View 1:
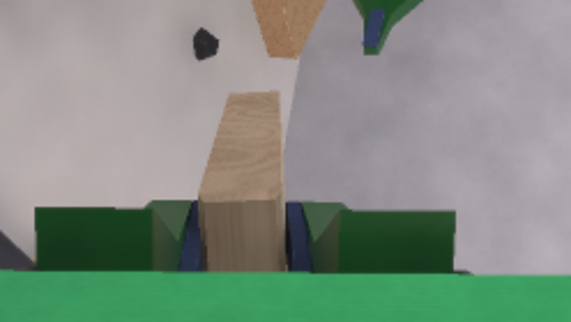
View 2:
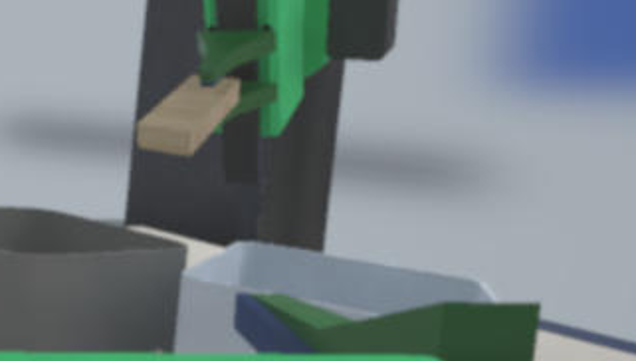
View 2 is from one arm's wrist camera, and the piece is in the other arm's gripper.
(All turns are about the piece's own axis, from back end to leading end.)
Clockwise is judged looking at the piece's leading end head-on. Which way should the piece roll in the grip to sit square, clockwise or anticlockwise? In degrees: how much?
anticlockwise, 4 degrees
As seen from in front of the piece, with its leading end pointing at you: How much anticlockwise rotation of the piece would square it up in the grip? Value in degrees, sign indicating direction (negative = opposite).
+4
